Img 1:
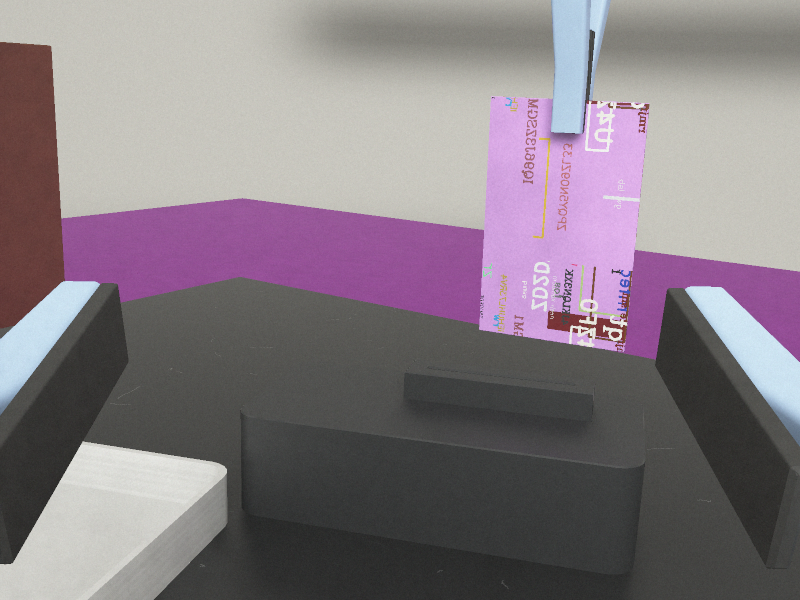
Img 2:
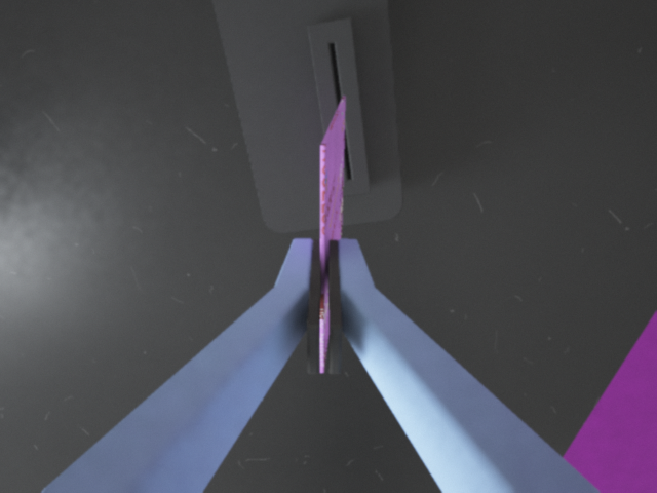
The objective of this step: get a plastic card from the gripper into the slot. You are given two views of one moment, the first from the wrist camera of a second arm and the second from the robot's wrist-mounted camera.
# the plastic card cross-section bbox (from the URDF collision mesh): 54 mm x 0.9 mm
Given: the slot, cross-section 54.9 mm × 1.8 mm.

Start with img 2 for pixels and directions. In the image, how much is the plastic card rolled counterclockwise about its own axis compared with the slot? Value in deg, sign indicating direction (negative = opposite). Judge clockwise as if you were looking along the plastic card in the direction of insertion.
-9
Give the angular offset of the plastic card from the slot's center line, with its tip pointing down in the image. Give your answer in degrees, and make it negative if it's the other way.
0
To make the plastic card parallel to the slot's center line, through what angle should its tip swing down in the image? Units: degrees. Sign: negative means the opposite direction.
0
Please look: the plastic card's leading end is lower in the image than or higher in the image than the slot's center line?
lower
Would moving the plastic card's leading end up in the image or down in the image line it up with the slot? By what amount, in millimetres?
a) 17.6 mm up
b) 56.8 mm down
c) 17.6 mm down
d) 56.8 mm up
a
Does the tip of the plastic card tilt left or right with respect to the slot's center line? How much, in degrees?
right, 3°
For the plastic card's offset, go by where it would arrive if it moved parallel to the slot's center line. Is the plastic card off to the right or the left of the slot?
It's off to the right.
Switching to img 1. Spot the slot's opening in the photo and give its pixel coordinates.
[499, 375]
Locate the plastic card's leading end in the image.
[549, 340]
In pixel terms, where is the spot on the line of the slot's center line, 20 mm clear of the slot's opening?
[503, 324]
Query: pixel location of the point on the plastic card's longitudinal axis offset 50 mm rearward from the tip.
[559, 205]
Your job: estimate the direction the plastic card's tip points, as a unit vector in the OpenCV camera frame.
[-0.02, 0.96, 0.28]
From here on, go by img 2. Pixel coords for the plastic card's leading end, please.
[342, 167]
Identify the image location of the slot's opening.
[341, 116]
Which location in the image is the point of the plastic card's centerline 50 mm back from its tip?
[334, 213]
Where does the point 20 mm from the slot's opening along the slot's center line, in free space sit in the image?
[341, 123]
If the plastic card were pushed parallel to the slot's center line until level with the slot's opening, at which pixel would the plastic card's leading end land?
[342, 158]
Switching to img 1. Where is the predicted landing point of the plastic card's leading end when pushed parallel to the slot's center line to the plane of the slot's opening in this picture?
[546, 382]
